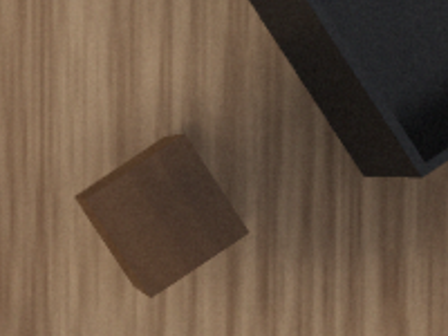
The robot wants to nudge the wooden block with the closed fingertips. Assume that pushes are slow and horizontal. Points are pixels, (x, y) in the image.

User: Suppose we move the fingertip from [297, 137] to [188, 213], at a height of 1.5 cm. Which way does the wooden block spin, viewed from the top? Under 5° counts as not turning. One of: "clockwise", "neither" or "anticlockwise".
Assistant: clockwise
